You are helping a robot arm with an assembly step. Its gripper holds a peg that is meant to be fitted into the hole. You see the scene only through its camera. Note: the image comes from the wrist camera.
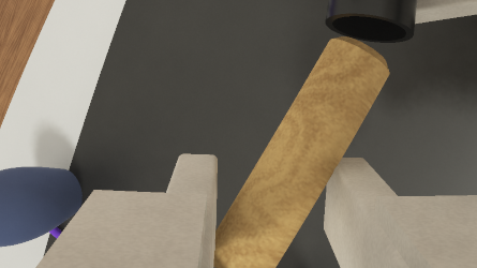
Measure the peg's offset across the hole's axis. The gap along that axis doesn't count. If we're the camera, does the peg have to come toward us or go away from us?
toward us
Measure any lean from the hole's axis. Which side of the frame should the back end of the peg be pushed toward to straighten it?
Right
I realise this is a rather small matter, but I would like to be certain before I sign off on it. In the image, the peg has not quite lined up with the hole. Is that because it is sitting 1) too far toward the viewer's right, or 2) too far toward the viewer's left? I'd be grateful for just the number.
2
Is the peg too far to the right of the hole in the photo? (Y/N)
N
